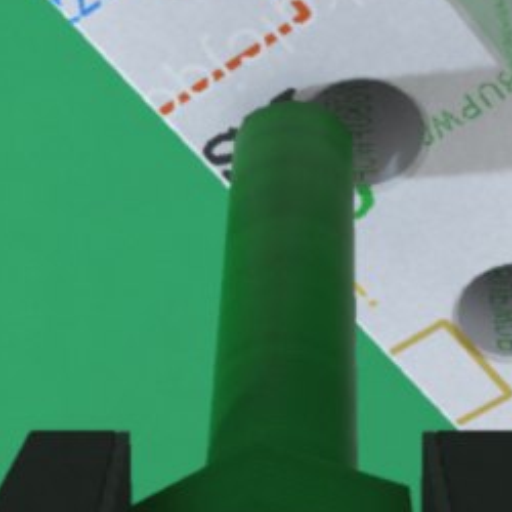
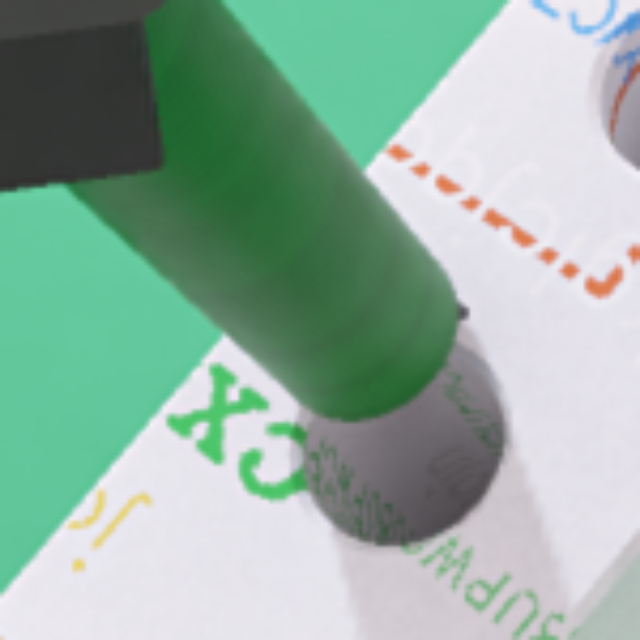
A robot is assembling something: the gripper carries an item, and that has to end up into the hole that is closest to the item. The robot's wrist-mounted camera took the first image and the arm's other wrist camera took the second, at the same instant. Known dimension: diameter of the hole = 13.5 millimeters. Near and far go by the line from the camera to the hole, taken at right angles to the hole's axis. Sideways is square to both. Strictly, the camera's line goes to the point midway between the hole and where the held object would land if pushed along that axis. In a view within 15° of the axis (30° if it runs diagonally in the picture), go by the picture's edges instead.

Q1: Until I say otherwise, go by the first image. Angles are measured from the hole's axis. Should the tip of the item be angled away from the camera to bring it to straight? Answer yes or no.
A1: yes

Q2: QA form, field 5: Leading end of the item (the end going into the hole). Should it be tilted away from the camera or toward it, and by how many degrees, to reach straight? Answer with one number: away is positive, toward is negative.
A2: 3°

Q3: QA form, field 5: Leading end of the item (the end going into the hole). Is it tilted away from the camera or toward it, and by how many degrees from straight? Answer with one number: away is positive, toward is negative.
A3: -3°

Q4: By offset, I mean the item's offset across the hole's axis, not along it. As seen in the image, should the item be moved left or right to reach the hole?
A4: Right

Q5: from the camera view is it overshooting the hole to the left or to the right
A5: to the left

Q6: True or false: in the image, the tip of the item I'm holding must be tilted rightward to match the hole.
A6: False
